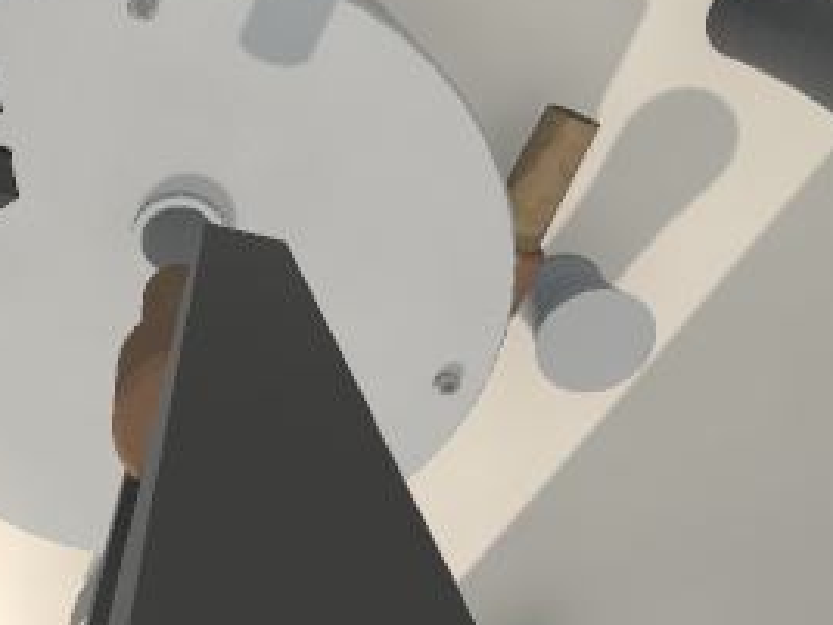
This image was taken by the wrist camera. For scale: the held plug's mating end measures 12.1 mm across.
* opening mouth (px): (179, 241)
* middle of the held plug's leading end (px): (179, 298)
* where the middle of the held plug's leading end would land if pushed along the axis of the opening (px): (180, 252)
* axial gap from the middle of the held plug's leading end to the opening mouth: 16 mm
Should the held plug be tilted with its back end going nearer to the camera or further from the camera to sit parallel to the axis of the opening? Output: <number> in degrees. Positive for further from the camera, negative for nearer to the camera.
13
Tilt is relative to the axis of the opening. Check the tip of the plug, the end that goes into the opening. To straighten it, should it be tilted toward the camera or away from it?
Toward the camera
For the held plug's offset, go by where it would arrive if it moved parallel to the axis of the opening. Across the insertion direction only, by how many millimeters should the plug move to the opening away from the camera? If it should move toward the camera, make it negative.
-2 mm
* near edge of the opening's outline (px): (180, 206)
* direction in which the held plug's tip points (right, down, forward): [-0.07, -0.19, 0.98]
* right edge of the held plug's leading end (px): (215, 299)
